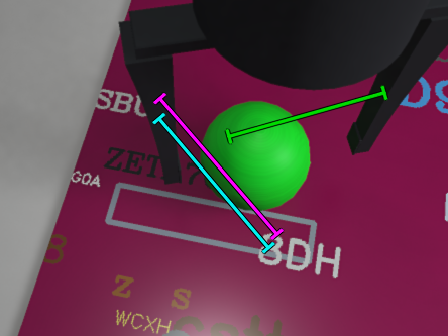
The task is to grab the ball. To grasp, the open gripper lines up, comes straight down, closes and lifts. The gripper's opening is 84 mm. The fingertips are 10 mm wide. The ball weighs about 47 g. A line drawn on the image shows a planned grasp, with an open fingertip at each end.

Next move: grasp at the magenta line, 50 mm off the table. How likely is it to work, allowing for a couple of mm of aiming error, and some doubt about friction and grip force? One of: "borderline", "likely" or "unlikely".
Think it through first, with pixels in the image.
Open fingertips: [159, 98] and [276, 234]
Way in: clear.
Between the pads: nothing. They close 6 mm short of it.
Answer: unlikely
